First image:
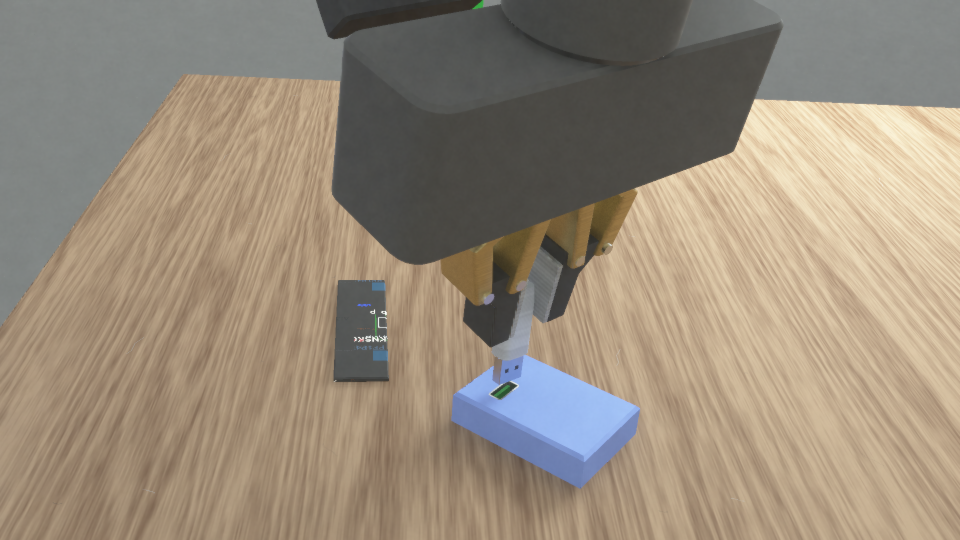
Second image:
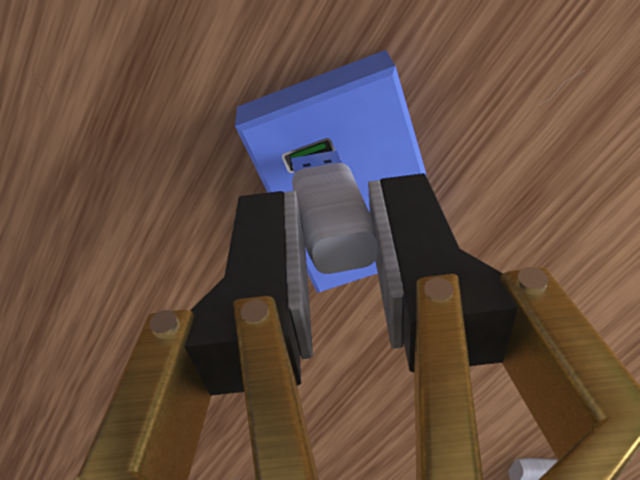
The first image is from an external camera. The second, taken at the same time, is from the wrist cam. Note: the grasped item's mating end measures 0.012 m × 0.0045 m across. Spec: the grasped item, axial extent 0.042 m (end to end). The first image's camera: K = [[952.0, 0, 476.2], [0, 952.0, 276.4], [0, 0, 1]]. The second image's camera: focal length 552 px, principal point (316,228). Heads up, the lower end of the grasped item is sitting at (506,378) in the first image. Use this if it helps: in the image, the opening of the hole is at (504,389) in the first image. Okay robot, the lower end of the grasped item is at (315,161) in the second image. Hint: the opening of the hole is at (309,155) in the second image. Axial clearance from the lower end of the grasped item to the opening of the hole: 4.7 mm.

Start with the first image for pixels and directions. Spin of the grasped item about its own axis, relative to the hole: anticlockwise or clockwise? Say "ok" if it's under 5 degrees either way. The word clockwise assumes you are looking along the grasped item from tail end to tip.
Clockwise

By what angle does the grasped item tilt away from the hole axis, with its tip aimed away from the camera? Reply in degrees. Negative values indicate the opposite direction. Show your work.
If it were straight, the grasped item would be seen about 55° from end-on
It's seen about 59° from end-on
Its tail end leans 59 - 55 = 4° further from the camera, so its tip points nearer to the camera
Final answer: -4

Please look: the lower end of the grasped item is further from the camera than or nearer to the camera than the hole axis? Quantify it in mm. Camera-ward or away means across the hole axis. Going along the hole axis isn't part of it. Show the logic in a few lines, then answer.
The first image: tip at (506,378), hole at (504,389)
The second image: tip at (315,161), hole at (309,155)
Let g be the gap along the axis, d the offset away from the first image's camera, and s the offset to the right in the first image
s ≈ 0.6 mm
In the first image it looks 4.5 mm out along the axis: 0.81 g + 0.59 d = 4.5
In the second image it looks 1.7 mm out along the axis: 0.46 g - 0.64 d + 0.62 s = 1.7
Solving: g = 4.6 mm, d = 1.3 mm
Final answer: Further, 1.3 mm

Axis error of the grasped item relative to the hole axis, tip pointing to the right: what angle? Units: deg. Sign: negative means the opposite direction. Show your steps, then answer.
Tip at (506,378)
10 mm back along its center line: (509,357)
If it were straight, that would be at (508,358)
The difference has a component of 0.6 px to the right
At about 2.51 px/mm, that's 0.6 / 2.51 = 0.2 mm
Its tail end leans asin(0.2 / 10) = 1° that way, so its tip points to the left
Final answer: -1

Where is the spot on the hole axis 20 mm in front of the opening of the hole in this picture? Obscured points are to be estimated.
(507,348)

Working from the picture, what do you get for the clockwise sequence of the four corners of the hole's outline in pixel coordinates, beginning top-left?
(489,394), (507,380), (518,385), (500,399)

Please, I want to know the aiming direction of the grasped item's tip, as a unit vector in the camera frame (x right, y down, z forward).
[-0.09, 0.90, 0.42]

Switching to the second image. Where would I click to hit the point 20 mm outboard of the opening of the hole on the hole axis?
(314,194)

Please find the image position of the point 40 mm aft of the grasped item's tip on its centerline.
(343,247)

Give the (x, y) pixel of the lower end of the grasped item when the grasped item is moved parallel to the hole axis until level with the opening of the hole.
(313,153)

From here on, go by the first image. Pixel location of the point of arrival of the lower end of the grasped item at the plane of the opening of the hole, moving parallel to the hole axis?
(505,388)
